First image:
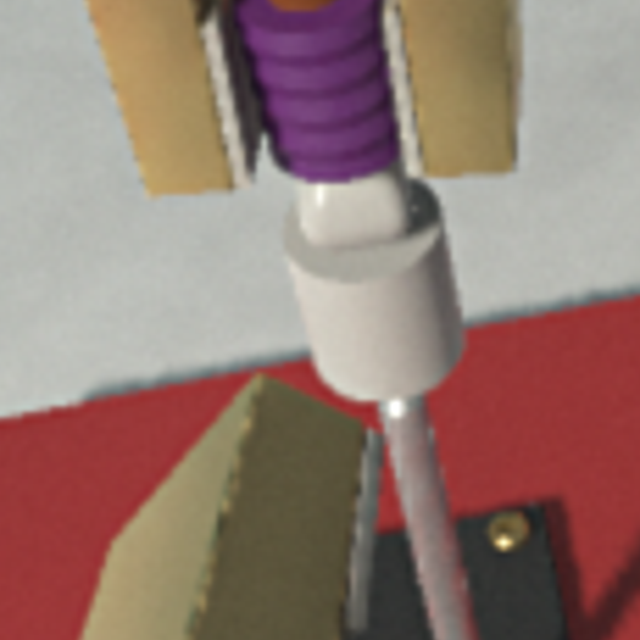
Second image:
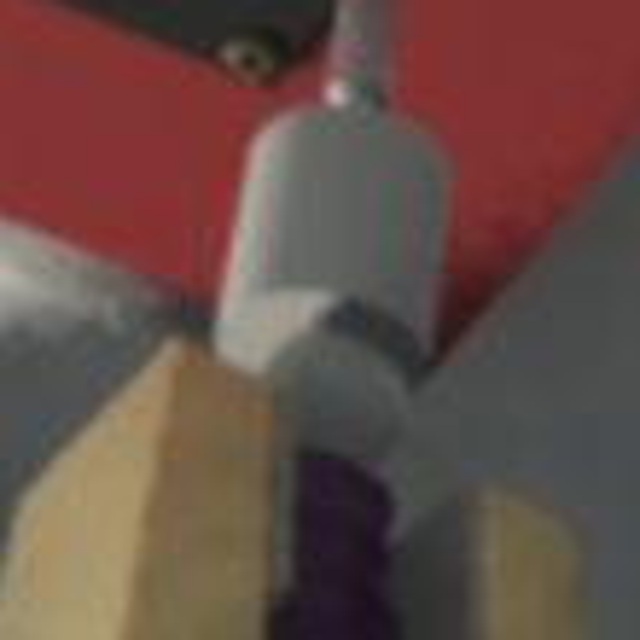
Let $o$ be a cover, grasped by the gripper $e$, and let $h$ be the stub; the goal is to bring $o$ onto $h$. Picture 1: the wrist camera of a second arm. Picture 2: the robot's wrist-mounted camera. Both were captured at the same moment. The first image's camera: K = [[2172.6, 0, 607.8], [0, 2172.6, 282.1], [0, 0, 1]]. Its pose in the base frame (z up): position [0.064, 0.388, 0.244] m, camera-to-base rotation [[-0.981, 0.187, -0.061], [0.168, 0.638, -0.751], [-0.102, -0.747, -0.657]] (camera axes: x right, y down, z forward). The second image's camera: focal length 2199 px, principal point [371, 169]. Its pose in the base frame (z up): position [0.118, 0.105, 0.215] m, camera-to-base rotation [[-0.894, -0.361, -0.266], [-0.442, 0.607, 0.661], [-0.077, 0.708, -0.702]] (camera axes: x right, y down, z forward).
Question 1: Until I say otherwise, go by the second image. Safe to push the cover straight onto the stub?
Not yet. Swing the cover's rear end 6 deg nearer to the camera, pivoting on its leading end. Then guide it straight on.

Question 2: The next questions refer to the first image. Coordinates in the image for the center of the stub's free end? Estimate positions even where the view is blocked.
[399, 389]

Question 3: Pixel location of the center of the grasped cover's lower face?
[390, 345]

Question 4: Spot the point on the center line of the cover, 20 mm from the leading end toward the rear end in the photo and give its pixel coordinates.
[358, 209]

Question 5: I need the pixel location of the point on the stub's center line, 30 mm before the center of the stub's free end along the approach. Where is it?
[348, 166]

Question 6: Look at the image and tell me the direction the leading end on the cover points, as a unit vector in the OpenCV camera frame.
[0.08, 0.68, 0.73]

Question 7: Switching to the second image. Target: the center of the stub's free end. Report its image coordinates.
[357, 109]

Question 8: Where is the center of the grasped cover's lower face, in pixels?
[351, 166]

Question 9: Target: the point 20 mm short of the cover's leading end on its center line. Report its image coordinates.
[317, 377]

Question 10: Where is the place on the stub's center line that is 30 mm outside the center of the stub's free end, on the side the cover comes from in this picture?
[322, 400]

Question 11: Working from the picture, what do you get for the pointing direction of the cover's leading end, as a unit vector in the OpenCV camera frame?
[0.12, -0.77, 0.63]

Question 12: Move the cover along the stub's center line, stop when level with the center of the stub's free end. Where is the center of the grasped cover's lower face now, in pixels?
[358, 110]

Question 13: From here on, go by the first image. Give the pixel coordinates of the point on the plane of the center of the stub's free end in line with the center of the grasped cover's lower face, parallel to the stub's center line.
[400, 389]
